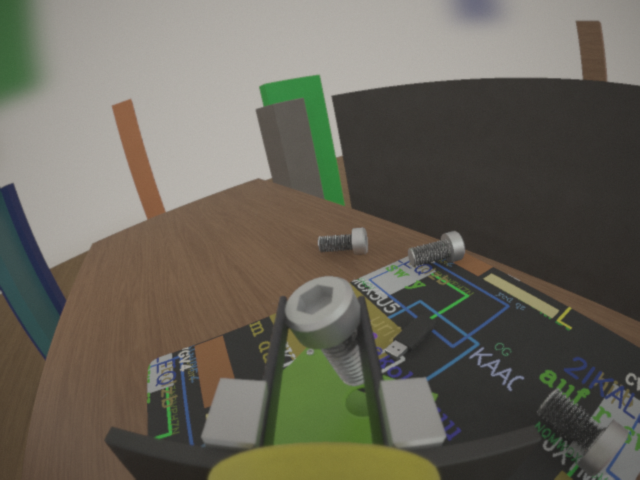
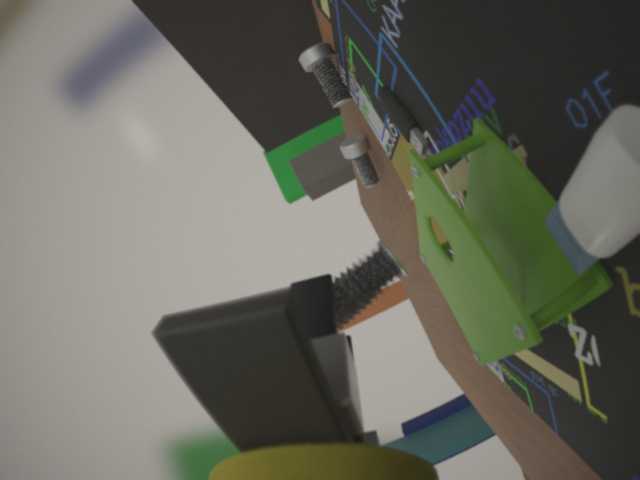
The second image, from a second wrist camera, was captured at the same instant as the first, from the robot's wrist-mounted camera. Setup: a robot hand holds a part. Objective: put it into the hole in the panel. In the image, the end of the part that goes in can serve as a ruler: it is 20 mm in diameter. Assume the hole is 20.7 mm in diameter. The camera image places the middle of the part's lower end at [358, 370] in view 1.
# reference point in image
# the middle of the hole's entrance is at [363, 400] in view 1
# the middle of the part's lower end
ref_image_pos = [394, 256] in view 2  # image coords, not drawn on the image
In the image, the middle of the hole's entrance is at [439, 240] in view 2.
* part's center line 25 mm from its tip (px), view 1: [341, 342]
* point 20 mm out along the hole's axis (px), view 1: [360, 378]
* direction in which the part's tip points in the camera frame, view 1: [0.39, 0.79, 0.47]
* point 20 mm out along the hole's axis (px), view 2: [396, 262]
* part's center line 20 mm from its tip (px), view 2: [357, 287]
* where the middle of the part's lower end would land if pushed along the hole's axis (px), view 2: [433, 236]
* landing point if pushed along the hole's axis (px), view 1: [361, 391]

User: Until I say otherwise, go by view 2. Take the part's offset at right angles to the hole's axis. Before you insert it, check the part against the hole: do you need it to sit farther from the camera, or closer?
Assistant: Closer

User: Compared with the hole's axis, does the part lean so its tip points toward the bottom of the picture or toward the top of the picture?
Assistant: up

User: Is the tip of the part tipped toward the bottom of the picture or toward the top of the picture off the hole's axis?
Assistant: up

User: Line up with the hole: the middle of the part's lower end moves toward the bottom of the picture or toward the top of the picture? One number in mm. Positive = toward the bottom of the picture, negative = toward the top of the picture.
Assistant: 2.6

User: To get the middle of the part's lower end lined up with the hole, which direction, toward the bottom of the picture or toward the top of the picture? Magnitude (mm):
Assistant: 2.6 mm down
